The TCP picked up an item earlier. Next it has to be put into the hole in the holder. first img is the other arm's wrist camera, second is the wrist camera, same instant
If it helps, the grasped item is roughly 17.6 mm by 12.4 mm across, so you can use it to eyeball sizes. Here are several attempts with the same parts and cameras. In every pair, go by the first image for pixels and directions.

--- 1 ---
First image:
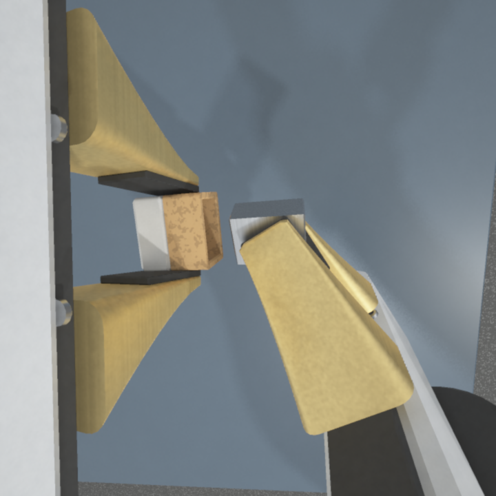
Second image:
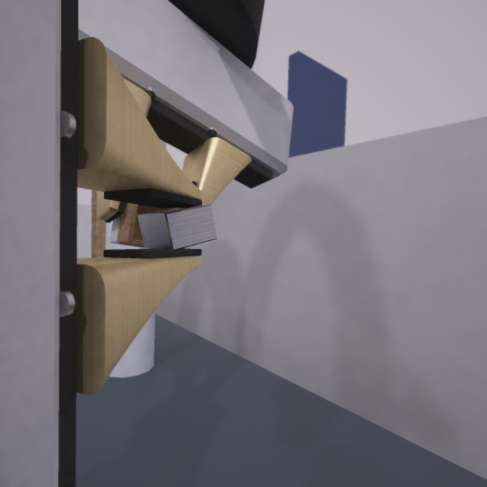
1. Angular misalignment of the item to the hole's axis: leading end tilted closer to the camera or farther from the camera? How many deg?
closer, 1.8°
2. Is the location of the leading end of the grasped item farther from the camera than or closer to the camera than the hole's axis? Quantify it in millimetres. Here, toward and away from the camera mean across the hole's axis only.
farther, 2 mm
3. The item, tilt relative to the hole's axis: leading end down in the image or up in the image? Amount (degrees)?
down, 0.2°
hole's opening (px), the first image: (212, 228)
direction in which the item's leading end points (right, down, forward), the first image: [-0.98, 0.05, 0.17]

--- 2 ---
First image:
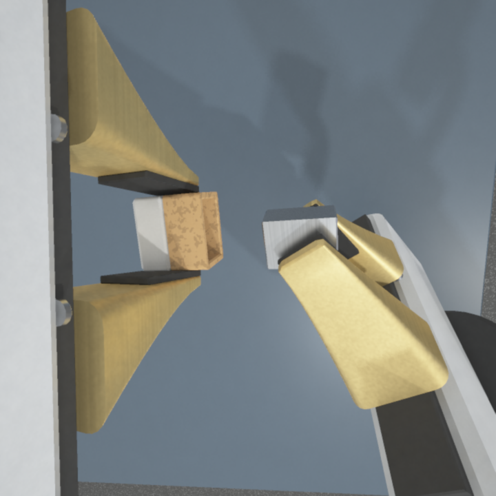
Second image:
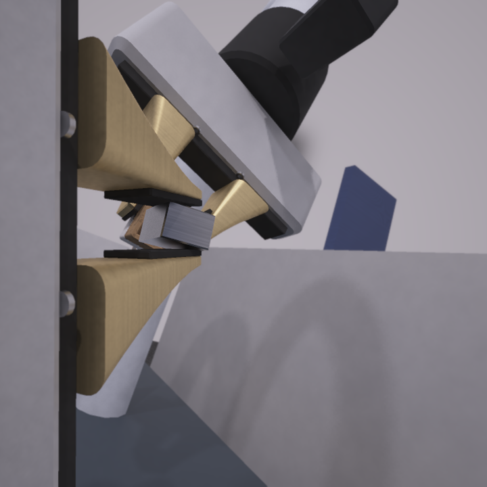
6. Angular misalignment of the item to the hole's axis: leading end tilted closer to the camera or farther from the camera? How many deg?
farther, 0.9°
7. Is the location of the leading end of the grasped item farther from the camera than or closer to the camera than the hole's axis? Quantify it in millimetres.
farther, 6 mm
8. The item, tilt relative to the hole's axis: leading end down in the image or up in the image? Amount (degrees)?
up, 0.1°
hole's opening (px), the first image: (212, 228)
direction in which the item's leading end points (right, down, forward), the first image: [-0.98, 0.04, 0.21]

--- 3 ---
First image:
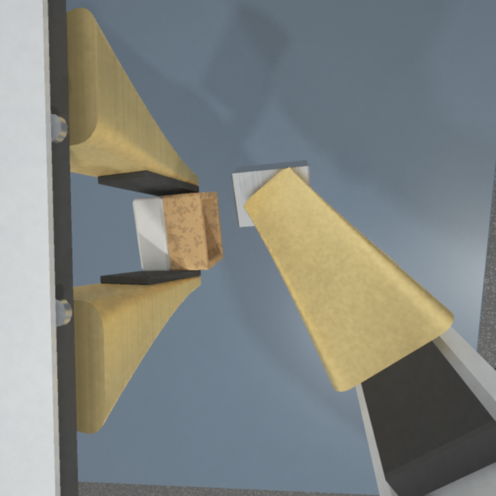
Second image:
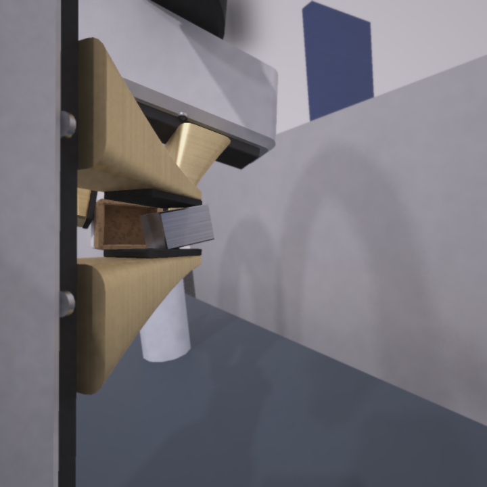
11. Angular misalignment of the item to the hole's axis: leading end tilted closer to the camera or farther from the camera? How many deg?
closer, 1.5°
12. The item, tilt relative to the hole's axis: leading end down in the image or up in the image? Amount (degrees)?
down, 0.4°
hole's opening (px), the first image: (212, 228)
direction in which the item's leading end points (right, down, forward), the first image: [-0.98, 0.06, 0.17]

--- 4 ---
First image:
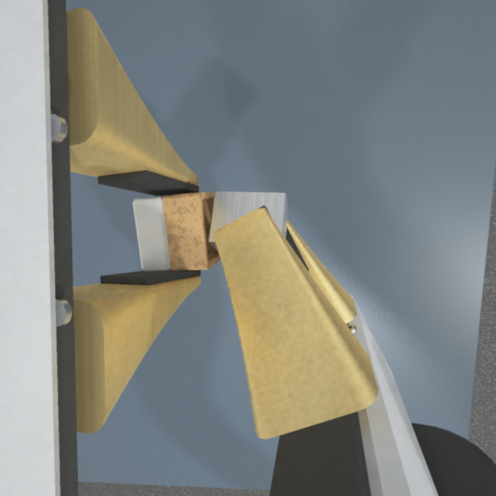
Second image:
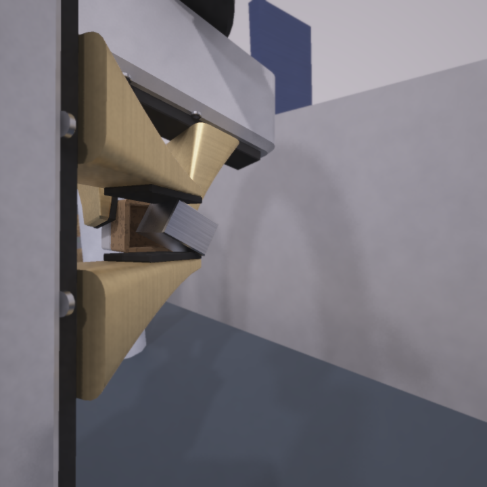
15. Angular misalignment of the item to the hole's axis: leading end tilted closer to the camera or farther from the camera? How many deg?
closer, 0.3°
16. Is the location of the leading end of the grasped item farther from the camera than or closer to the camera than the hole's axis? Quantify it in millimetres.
0 mm
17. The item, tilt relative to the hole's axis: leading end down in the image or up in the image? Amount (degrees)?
up, 5.7°
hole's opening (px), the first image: (212, 228)
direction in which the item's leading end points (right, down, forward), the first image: [-0.98, -0.05, 0.18]

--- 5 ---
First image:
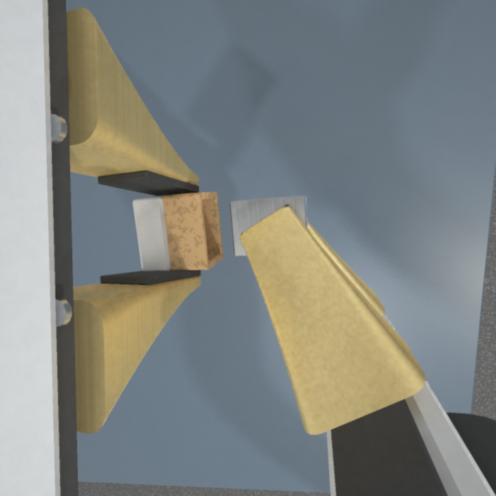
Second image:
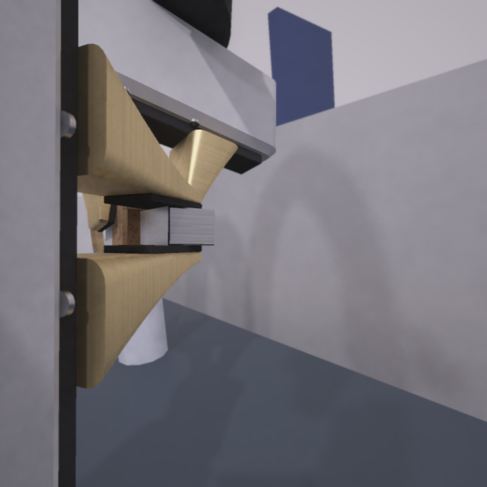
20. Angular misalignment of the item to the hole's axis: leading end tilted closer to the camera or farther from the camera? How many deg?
0.0°
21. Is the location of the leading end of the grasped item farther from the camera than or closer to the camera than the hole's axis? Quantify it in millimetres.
0 mm
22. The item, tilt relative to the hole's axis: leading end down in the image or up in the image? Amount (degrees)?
0.0°
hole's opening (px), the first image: (212, 228)
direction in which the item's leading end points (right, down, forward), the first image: [-0.98, 0.05, 0.20]

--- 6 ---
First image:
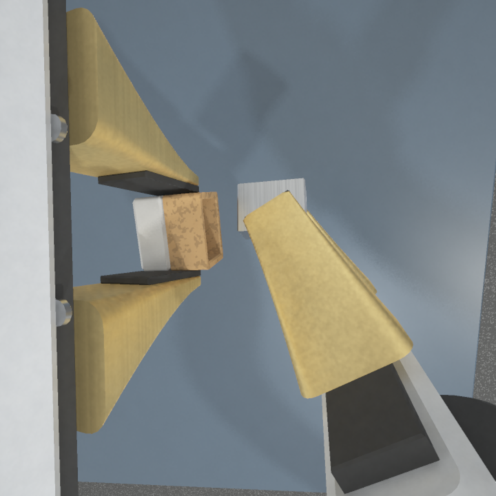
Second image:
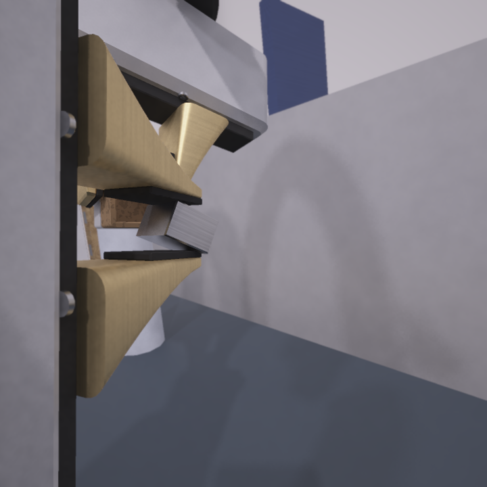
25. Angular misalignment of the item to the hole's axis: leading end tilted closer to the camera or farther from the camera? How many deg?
0.0°
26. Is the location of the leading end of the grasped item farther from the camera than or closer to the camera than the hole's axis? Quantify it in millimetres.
farther, 11 mm
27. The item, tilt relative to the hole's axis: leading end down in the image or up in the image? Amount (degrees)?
0.0°
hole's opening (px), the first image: (212, 228)
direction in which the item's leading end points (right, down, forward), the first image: [-0.98, 0.05, 0.20]
